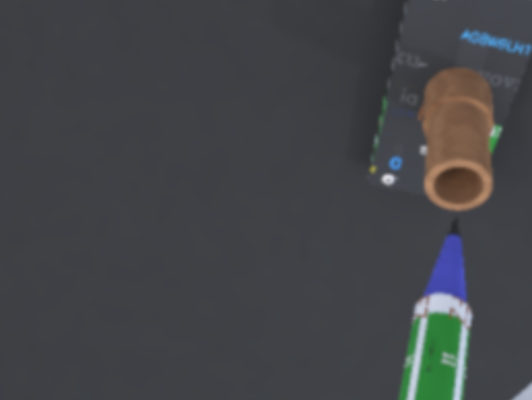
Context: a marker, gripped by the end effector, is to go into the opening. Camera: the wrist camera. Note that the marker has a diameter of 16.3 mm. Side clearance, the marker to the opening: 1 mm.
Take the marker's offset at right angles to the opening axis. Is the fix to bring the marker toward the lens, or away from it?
Away from the lens, 3 mm.
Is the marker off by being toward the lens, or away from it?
Toward the lens, 3 mm.
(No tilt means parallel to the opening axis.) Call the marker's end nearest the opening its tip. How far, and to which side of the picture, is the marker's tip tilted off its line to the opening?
6° to the right
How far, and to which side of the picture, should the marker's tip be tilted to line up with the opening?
6° to the left
